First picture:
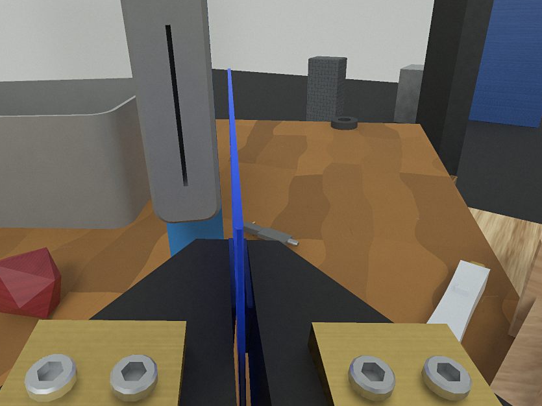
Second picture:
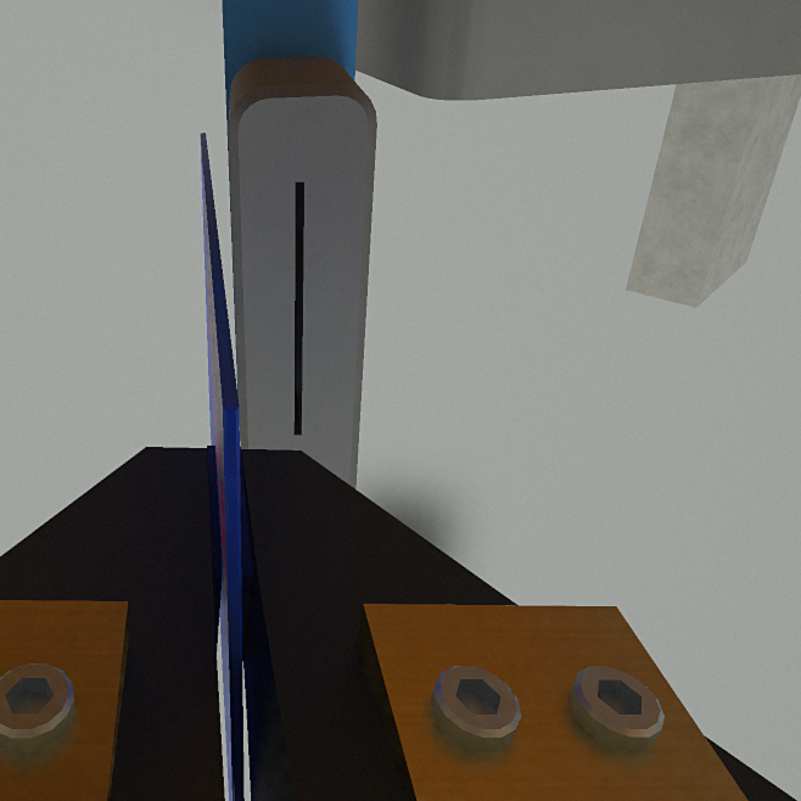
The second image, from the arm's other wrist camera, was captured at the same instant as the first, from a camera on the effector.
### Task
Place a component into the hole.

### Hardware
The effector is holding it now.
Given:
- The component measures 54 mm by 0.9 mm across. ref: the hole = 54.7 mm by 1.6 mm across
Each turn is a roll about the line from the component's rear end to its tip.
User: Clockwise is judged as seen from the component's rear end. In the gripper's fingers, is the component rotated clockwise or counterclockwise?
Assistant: Counterclockwise

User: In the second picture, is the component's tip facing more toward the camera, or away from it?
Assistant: Away

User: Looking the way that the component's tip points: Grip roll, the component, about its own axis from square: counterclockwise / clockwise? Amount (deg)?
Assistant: Counterclockwise, 4.3°
